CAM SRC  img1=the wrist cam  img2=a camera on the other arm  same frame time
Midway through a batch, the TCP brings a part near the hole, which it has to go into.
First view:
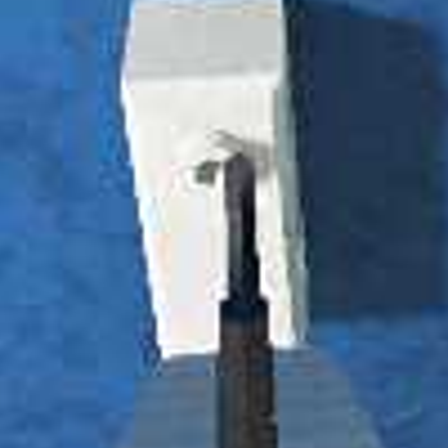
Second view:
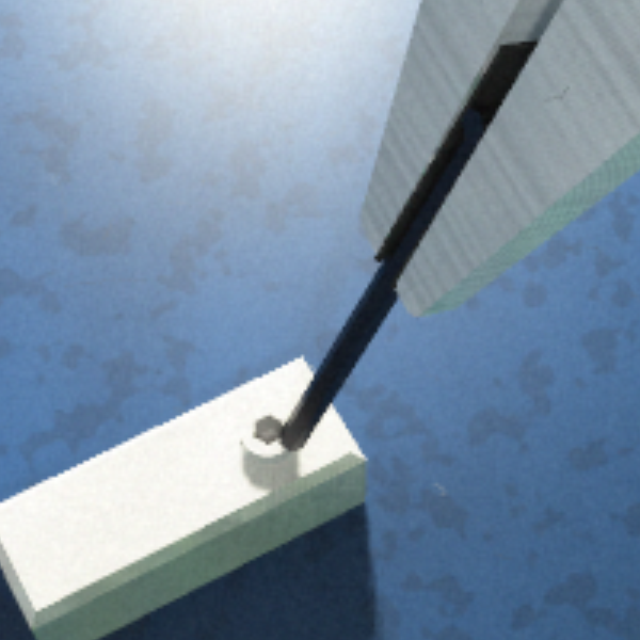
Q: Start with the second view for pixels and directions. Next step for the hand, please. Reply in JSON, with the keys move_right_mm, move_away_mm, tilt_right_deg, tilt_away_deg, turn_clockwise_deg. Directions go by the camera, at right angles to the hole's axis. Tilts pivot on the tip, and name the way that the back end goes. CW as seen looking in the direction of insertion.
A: {"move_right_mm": -3.0, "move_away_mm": 2.6, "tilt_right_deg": -21, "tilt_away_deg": -5, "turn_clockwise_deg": -3}
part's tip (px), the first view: x=239, y=166
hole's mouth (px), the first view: x=211, y=173
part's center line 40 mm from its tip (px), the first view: x=245, y=376
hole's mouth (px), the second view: x=268, y=429
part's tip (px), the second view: x=290, y=441
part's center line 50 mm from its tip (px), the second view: x=421, y=229
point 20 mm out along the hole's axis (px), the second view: x=261, y=363
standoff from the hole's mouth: 1 mm
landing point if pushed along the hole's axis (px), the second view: x=290, y=443
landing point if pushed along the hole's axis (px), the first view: x=239, y=161
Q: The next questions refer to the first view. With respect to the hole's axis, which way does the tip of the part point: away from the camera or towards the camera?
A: away
